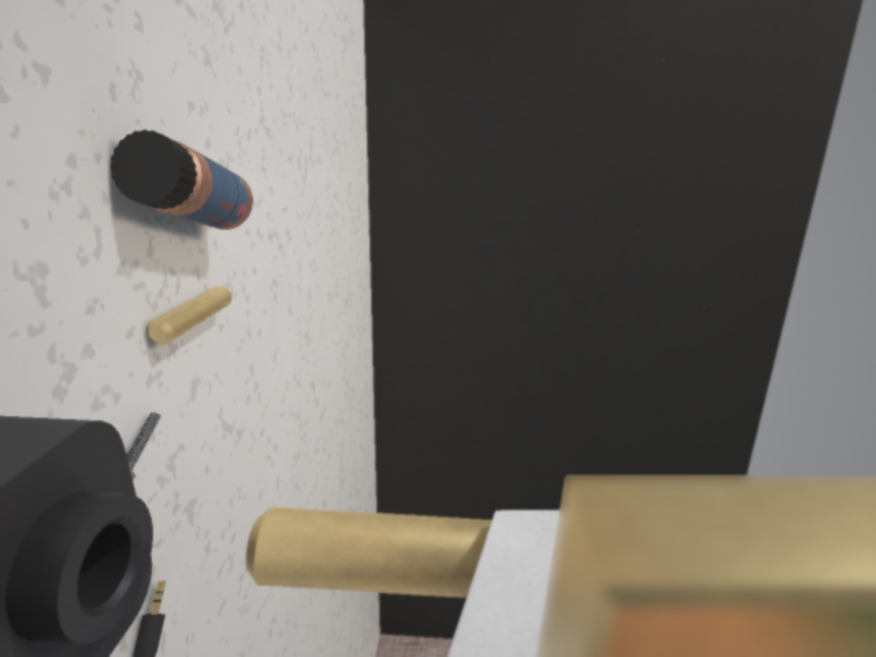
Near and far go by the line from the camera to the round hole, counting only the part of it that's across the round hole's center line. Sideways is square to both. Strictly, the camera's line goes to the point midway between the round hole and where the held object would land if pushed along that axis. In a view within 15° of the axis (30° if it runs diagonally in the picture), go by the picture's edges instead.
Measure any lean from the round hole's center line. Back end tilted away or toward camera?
away
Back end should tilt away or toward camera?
toward
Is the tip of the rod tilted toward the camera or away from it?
toward
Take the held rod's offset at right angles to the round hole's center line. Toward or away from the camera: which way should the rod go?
Toward the camera
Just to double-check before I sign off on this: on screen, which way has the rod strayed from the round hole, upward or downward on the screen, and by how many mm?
Upward, 4.4 mm
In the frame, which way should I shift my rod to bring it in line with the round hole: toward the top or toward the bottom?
bottom
